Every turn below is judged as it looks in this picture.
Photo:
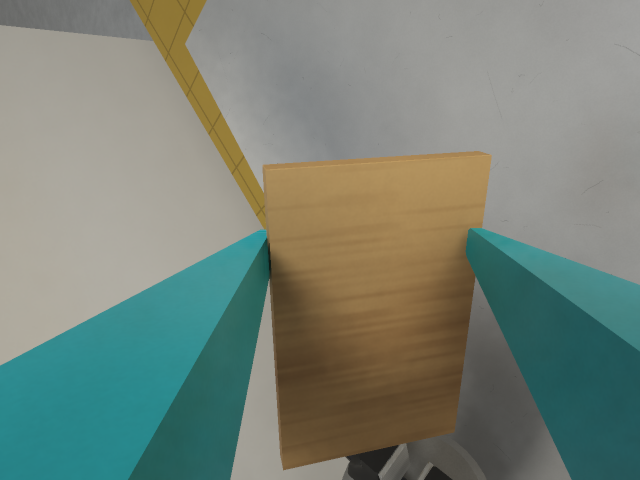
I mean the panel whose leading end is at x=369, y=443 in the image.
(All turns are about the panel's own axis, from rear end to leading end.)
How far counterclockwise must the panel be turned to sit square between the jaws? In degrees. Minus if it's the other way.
-15

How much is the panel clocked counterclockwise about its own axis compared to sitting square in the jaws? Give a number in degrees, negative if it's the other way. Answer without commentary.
15
